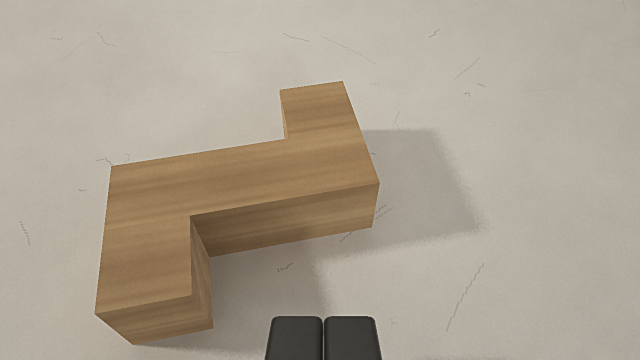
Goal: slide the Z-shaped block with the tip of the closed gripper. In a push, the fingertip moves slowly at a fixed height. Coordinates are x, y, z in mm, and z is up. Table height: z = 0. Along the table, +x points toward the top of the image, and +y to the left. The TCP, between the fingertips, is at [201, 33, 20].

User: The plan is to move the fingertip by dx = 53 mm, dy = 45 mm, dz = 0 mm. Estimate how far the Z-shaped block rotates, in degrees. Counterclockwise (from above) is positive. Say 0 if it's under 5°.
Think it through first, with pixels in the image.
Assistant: The push goes from [323, 347] to [186, 178].
In the image, it goes mostly up.
The center of mass is at [249, 198]. Projected to the push's height, it's at [246, 186].
The push's line passes left of the center of mass.
Pushing up, left of the center of mass, turns it clockwise.
Answer: -24
